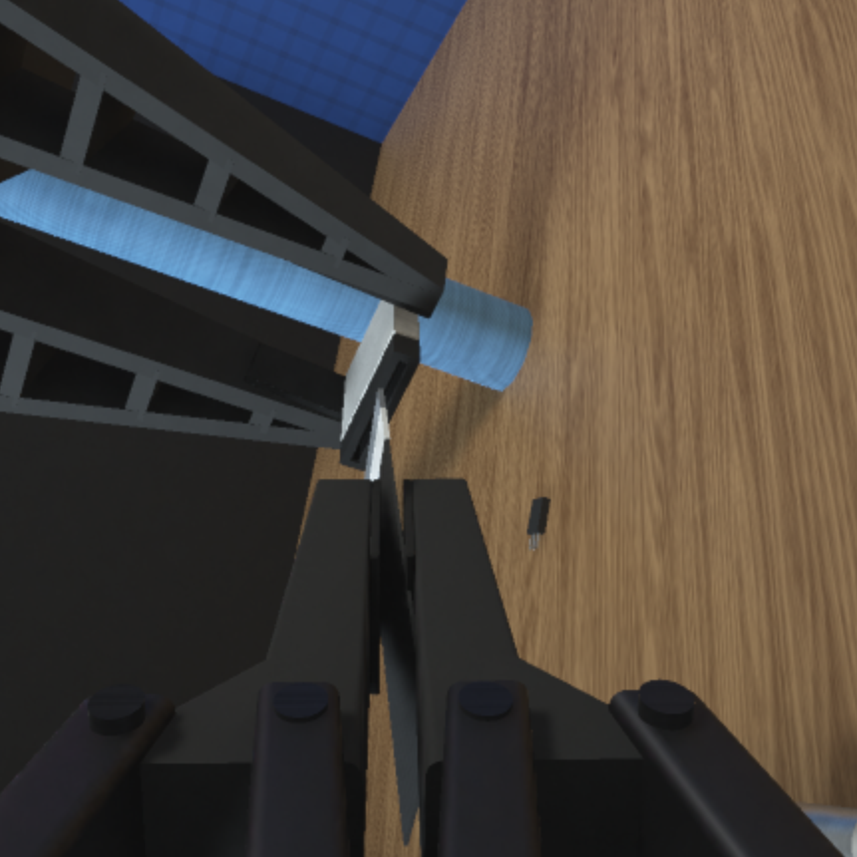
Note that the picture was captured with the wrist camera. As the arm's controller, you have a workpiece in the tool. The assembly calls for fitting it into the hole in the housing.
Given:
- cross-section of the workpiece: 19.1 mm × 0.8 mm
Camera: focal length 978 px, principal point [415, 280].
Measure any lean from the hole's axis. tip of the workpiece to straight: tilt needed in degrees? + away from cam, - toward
+5.4°
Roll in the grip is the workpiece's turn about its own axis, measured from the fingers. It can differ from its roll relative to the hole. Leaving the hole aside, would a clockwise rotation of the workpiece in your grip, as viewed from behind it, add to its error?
Yes
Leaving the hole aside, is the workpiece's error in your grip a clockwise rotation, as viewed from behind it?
Yes
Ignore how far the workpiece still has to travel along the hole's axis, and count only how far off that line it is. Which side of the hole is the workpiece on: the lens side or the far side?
the far side
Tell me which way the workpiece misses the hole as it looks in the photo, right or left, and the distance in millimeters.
Left, 0.7 millimeters
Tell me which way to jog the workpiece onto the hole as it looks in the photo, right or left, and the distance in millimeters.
Right, 0.7 millimeters
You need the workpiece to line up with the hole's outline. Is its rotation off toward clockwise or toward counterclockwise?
It's off toward counterclockwise.
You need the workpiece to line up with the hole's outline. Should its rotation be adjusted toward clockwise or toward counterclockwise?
It should be adjusted toward clockwise.
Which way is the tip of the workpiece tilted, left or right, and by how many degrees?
Left, 6.1 degrees
